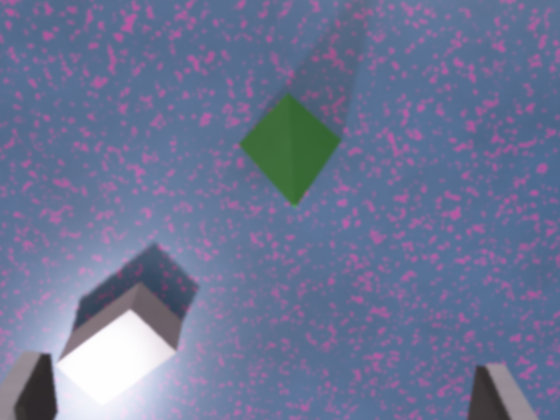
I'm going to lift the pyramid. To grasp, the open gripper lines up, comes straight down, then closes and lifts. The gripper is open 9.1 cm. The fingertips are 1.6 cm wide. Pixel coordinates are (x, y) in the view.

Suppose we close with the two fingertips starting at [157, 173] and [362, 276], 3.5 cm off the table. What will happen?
The fingers miss it, and close on air.
